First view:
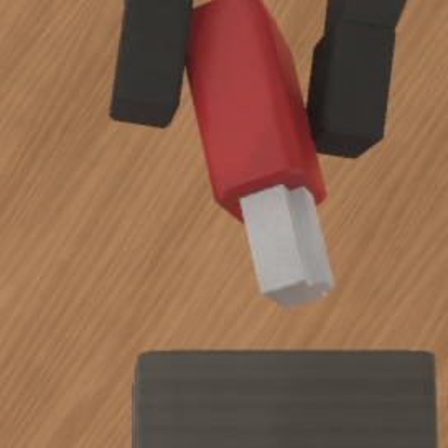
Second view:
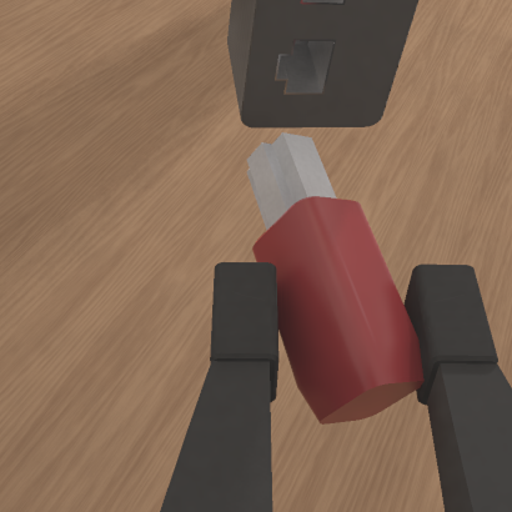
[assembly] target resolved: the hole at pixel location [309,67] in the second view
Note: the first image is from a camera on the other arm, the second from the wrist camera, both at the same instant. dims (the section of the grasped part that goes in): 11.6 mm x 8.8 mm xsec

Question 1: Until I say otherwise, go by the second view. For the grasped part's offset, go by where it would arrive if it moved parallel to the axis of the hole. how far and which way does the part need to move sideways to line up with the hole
9.2 mm right

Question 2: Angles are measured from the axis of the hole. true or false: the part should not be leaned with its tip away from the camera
false

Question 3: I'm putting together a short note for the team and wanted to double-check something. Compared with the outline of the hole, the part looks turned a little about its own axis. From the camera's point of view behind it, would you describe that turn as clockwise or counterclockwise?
Clockwise

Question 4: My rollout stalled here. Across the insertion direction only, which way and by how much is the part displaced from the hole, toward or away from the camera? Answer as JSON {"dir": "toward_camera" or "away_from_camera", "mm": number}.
{"dir": "away_from_camera", "mm": 6.7}

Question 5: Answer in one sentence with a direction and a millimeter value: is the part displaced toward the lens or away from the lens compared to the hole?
It is displaced 6.7 mm away from the lens.

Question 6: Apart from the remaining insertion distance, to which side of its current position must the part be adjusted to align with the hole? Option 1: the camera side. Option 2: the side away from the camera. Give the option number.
1

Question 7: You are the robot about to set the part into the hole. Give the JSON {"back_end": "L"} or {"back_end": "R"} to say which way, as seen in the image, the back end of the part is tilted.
{"back_end": "R"}

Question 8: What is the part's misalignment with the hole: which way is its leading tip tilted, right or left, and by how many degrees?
Left, 7 degrees

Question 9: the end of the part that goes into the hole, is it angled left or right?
left
